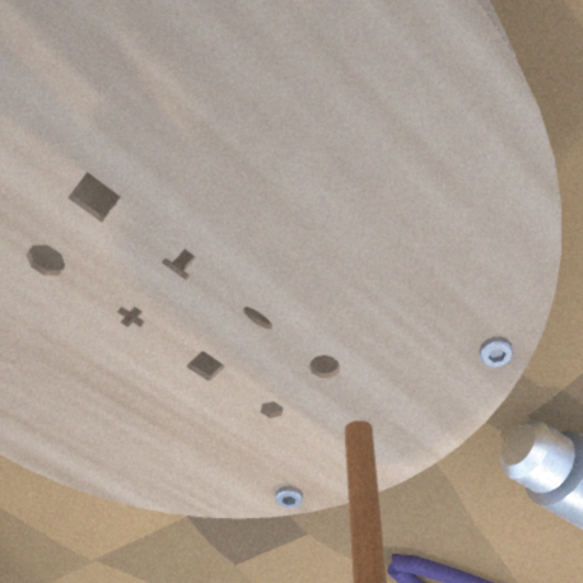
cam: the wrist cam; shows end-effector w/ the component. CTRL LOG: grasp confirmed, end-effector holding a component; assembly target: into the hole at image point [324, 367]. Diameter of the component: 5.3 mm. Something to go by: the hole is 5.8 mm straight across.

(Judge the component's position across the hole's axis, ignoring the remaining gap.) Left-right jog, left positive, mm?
6.8 mm
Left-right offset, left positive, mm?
-6.8 mm
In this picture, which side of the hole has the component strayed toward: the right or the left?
It has strayed toward the right.
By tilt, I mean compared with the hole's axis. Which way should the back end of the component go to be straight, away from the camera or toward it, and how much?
Toward the camera, 4 degrees.
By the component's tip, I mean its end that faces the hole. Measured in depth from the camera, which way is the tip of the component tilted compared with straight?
Toward the camera
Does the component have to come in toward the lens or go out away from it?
in
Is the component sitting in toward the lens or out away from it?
out
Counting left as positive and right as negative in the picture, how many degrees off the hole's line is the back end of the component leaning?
-3°
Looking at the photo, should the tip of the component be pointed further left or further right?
It should be pointed further right.
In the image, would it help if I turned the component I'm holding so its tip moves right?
Yes
